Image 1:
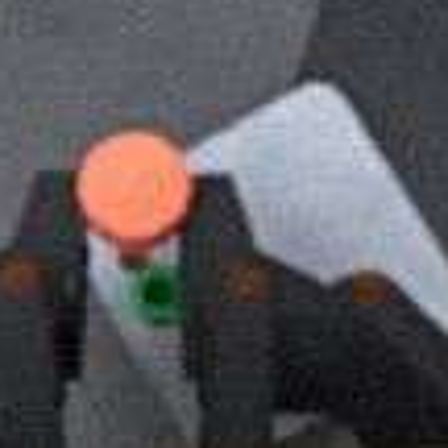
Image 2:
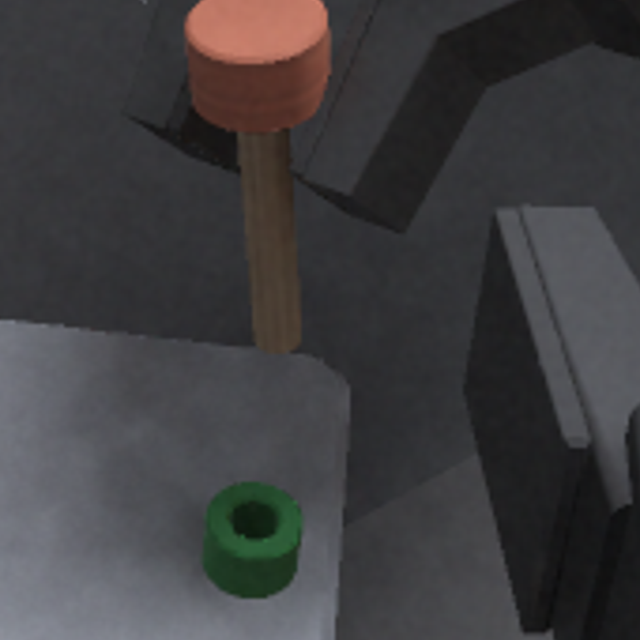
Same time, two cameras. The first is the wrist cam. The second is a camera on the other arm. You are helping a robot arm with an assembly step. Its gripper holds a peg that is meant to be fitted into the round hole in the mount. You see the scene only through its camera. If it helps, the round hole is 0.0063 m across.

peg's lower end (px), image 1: (133, 258)
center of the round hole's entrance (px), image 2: (255, 518)
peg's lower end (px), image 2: (277, 337)
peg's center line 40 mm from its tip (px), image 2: (257, 45)
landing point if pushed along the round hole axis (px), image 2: (254, 518)
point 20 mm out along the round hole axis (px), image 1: (144, 273)
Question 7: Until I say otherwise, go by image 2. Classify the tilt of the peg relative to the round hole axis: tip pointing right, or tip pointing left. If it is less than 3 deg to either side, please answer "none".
right
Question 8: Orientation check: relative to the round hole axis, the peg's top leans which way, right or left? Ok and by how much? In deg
left, 8 deg
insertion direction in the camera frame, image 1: [0.13, 0.23, 0.97]
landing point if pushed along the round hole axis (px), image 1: (158, 291)
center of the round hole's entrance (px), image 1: (158, 291)
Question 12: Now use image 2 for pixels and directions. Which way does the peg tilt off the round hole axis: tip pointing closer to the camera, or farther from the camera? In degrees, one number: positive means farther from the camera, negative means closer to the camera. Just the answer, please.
-3
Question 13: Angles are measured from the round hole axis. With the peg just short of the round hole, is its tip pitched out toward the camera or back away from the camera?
Out toward the camera
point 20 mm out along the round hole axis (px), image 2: (268, 416)
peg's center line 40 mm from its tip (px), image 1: (135, 190)
